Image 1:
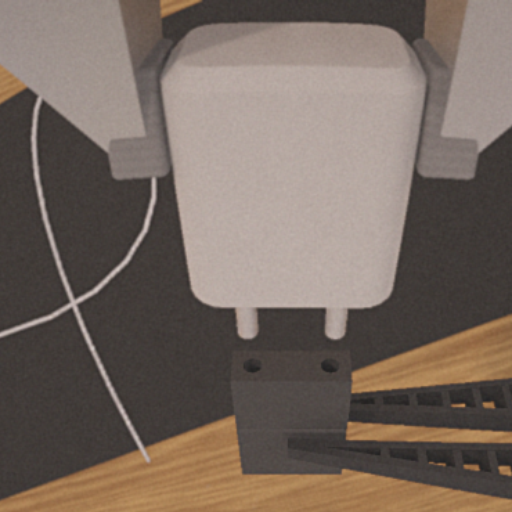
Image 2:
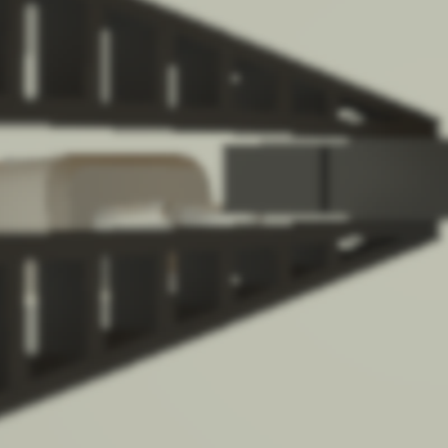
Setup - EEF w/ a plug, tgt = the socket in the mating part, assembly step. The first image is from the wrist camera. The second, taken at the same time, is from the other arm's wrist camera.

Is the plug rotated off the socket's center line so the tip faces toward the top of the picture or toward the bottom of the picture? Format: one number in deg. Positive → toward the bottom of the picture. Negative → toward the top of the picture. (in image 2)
-5
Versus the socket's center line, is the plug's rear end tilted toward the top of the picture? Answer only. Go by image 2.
no
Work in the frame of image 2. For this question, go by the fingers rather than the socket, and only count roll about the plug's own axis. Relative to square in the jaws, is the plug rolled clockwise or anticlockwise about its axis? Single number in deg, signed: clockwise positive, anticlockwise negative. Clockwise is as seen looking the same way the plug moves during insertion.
0
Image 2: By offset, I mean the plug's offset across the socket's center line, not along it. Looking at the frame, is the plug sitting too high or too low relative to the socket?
Too low
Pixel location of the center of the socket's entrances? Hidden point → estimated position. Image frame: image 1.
x=291, y=365
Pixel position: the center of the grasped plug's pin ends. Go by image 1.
x=291, y=332
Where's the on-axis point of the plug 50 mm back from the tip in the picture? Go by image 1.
x=293, y=130
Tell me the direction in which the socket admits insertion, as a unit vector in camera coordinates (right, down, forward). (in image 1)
[0.00, 0.64, 0.76]
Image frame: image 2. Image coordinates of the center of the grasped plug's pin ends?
x=217, y=212
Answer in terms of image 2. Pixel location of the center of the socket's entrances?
x=291, y=179
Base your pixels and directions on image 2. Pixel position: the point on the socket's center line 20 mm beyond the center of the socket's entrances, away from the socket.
x=201, y=179
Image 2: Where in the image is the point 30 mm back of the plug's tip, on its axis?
x=100, y=225
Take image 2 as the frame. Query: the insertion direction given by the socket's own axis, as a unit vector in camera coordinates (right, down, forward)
[0.81, 0.00, -0.59]
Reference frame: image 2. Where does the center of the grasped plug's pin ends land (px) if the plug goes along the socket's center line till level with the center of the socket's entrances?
x=291, y=214
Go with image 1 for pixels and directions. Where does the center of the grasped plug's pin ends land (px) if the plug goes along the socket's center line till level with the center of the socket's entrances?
x=291, y=381
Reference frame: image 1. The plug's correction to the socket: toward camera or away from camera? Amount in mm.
Away from camera, 5.4 mm.
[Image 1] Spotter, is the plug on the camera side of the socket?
Yes
